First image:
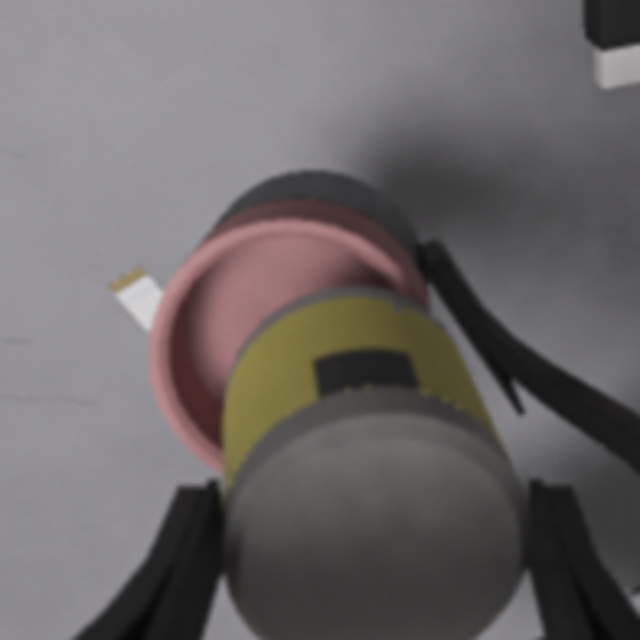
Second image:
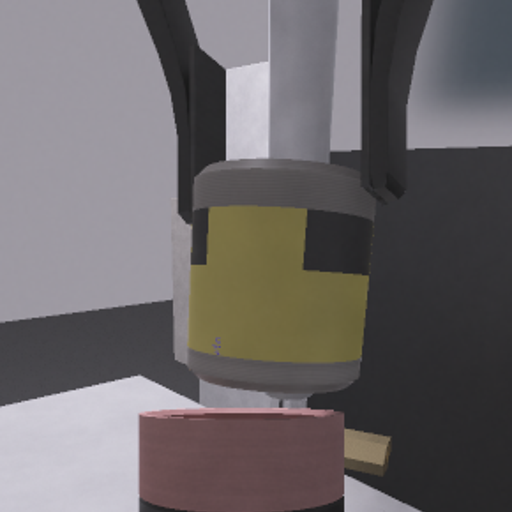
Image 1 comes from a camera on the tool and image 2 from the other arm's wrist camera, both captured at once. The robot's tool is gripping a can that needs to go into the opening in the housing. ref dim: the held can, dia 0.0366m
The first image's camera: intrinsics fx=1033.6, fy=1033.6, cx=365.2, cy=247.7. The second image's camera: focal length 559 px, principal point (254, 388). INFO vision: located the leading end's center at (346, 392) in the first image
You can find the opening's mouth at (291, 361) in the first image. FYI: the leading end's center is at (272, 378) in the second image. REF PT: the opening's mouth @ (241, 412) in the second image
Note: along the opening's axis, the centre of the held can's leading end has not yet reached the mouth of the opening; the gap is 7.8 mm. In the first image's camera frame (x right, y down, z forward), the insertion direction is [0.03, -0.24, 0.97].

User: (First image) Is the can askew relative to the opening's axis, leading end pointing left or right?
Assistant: left
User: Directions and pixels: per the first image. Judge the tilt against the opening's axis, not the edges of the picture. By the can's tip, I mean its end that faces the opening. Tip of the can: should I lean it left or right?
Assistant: Right.
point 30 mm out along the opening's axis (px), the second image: (241, 279)
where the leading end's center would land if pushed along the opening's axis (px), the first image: (348, 374)
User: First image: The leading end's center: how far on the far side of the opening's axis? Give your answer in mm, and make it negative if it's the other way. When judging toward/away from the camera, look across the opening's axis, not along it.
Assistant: 0.2
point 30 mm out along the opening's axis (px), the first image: (269, 440)
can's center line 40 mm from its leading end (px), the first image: (380, 556)
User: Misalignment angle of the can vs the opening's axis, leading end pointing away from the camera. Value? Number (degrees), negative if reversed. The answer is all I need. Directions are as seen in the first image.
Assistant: -5.0
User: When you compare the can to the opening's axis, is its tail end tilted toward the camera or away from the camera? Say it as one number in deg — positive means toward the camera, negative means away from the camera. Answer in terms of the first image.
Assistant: -5.0
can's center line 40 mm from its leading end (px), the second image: (285, 182)
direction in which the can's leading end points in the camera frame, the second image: [-0.06, 0.98, 0.19]
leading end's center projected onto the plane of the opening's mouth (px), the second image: (272, 414)
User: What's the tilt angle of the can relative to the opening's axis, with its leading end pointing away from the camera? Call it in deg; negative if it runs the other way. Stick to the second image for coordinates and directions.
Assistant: 10.1
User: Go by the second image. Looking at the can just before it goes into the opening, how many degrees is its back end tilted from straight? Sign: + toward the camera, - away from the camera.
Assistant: +10.1°
